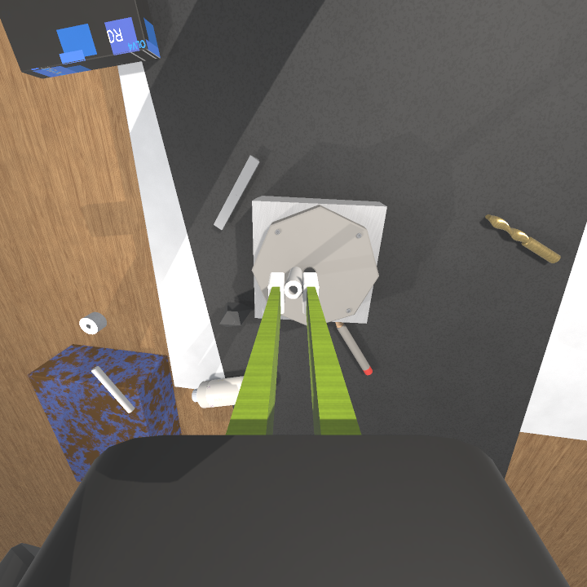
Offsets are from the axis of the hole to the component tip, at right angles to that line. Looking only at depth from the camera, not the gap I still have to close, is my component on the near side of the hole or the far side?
It's on the near side.
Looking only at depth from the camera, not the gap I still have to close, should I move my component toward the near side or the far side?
Toward the far side.
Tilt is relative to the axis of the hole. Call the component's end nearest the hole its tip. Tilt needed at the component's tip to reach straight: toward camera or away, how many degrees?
Toward, 13.8°
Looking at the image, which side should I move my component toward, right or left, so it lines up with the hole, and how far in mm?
Right, 12 mm
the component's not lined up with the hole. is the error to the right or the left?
to the left
